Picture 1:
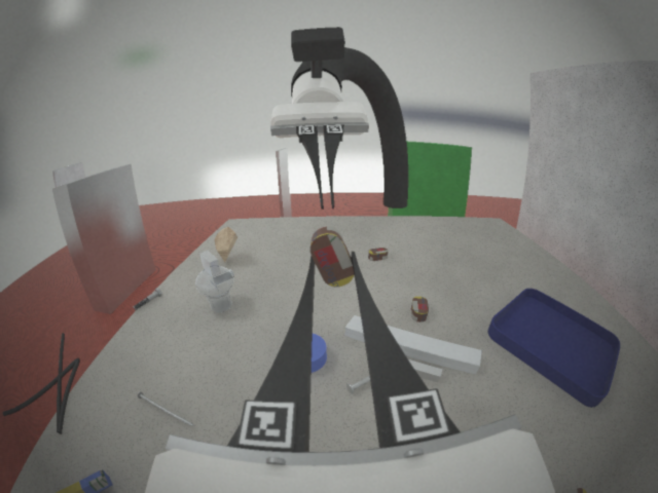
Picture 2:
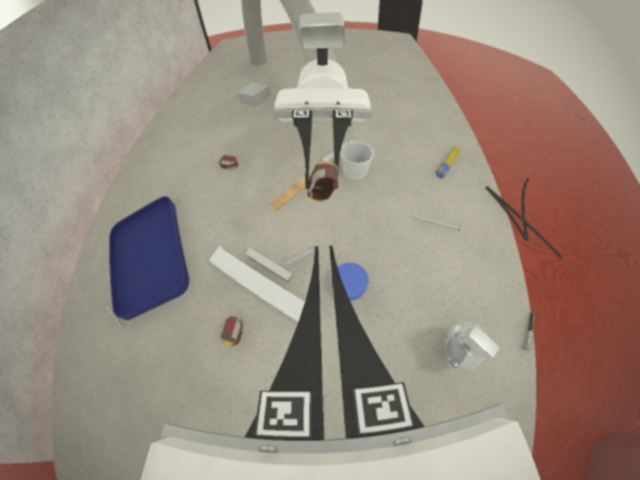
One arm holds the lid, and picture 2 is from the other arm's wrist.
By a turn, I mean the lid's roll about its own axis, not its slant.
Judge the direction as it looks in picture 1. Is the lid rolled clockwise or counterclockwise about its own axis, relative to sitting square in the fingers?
Counterclockwise

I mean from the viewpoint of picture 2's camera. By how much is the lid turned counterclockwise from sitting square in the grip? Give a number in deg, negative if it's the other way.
-19

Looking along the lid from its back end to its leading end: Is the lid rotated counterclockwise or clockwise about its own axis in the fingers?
Counterclockwise
